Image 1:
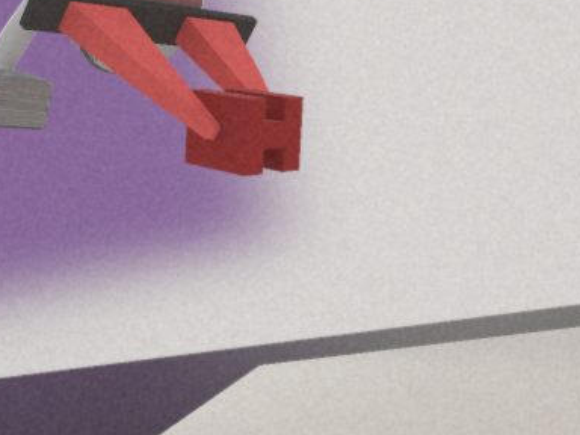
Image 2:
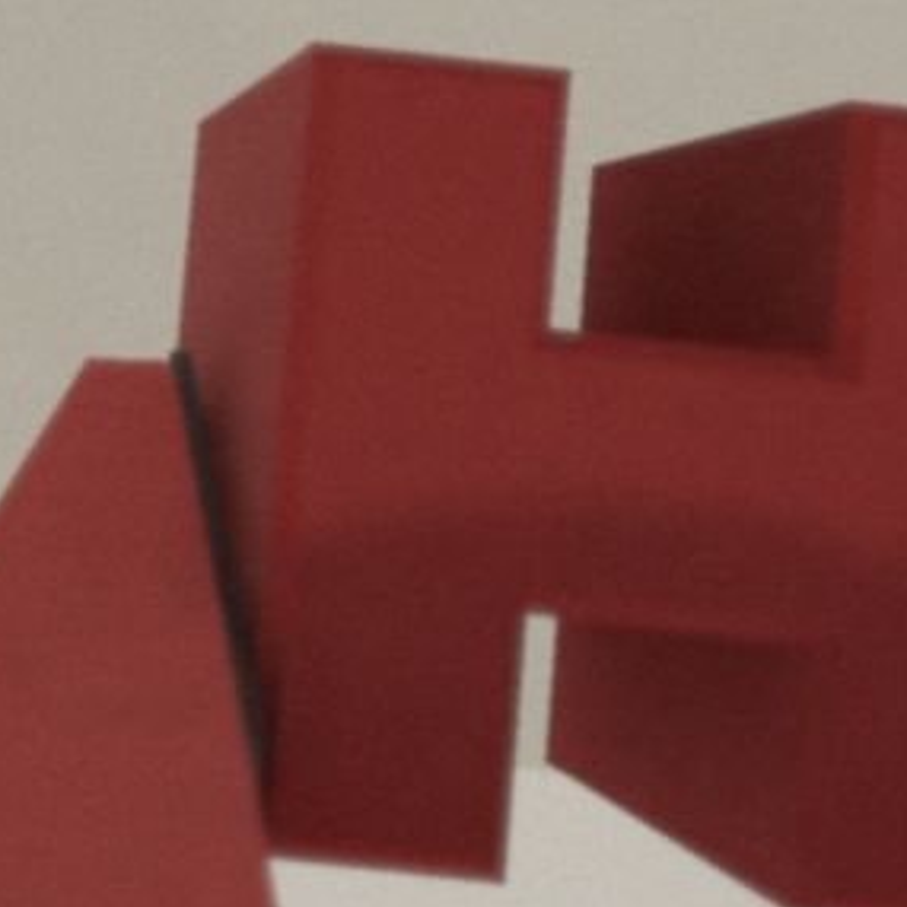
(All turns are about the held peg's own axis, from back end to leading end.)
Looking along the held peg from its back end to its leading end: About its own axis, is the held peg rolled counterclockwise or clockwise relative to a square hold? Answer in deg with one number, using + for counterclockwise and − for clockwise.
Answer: -4

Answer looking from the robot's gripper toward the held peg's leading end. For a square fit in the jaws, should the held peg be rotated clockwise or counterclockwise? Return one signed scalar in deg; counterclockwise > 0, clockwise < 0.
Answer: +4

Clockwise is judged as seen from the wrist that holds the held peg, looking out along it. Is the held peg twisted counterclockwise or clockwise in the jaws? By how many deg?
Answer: 4° clockwise

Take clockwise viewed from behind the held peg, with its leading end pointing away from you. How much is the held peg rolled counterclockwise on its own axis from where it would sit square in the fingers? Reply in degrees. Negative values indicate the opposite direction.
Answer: -4

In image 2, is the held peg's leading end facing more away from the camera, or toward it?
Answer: away
